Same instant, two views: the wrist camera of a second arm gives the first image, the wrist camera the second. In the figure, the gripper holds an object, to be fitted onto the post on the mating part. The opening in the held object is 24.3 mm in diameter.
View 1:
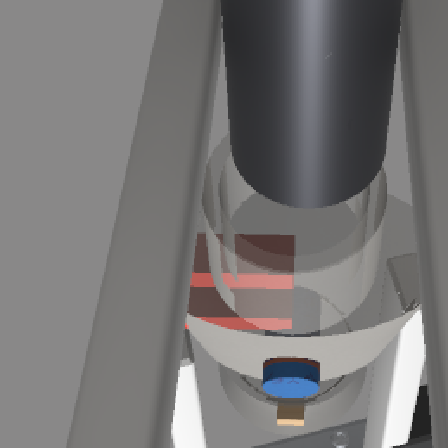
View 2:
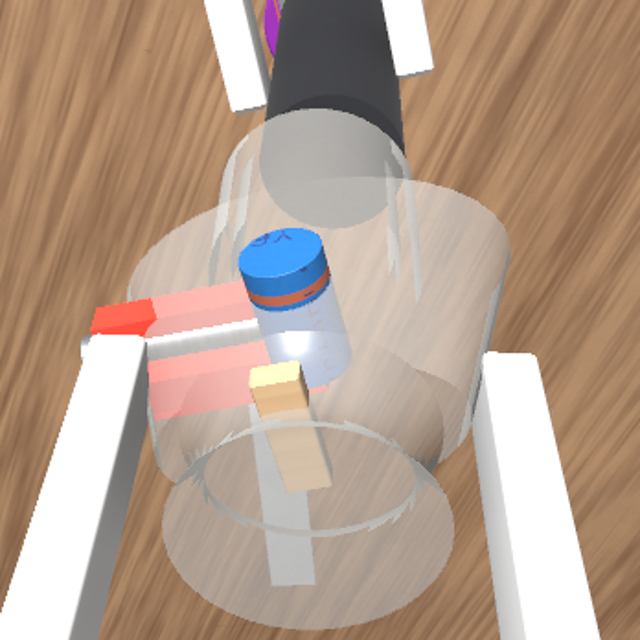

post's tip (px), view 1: [308, 140]
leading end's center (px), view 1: [294, 186]
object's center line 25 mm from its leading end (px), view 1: [293, 257]
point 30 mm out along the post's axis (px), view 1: [306, 241]
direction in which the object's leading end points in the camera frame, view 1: [0.02, -0.64, -0.76]
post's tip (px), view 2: [332, 164]
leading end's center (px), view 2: [317, 196]
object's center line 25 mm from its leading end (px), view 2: [315, 288]
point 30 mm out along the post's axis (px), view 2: [329, 256]
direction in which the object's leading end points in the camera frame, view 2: [0.01, -0.63, 0.78]
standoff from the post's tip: 11.8 mm
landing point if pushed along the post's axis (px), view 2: [319, 163]
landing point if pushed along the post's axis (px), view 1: [294, 143]

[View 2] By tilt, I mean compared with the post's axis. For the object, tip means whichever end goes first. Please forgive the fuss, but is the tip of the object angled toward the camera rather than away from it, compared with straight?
Yes

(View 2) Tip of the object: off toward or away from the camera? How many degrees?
Toward, 3°

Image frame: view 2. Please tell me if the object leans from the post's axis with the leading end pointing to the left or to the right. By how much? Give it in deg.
1 deg left

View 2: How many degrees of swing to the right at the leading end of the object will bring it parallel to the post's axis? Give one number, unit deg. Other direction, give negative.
1

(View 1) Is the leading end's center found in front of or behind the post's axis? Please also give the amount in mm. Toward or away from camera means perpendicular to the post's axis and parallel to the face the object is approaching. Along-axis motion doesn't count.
0.5 mm in front
